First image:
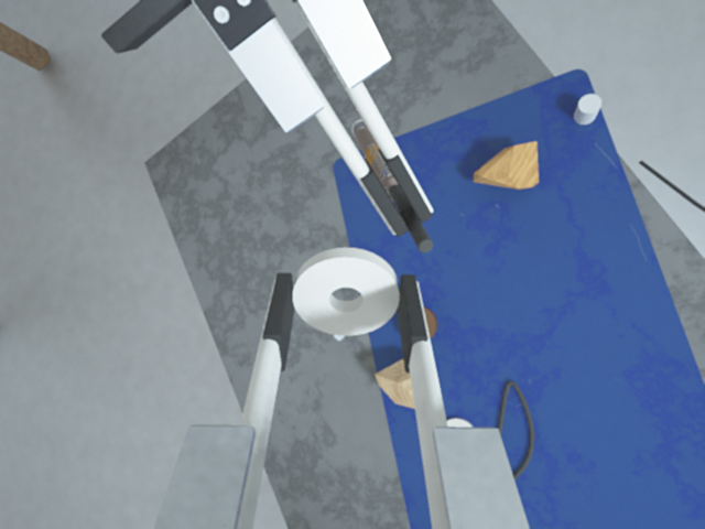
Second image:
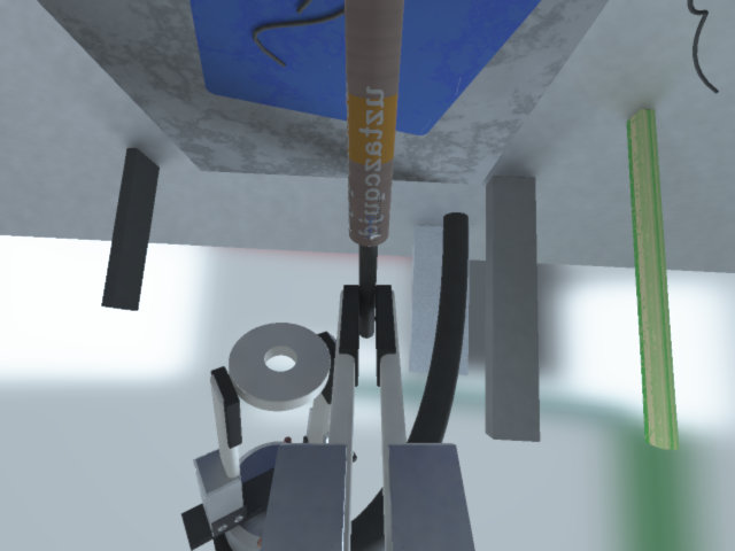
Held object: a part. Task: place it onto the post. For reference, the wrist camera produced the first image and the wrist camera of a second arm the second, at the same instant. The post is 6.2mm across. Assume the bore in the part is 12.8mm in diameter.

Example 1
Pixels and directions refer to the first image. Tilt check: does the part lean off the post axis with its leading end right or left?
right
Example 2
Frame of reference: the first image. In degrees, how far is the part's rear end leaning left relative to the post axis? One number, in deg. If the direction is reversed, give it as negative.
9
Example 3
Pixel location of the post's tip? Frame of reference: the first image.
(425, 247)
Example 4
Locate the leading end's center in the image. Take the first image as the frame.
(346, 289)
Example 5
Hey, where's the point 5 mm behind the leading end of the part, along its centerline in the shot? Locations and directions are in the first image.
(346, 297)
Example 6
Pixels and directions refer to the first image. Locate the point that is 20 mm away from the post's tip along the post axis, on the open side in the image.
(443, 279)
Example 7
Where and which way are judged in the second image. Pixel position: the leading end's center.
(280, 358)
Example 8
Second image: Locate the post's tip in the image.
(366, 333)
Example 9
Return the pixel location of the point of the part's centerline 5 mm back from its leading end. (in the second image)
(280, 366)
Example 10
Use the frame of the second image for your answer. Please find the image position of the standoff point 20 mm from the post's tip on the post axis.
(365, 361)
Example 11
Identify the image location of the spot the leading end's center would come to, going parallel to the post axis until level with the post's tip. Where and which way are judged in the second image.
(278, 347)
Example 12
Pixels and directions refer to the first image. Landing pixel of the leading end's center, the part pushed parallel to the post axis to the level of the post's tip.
(343, 277)
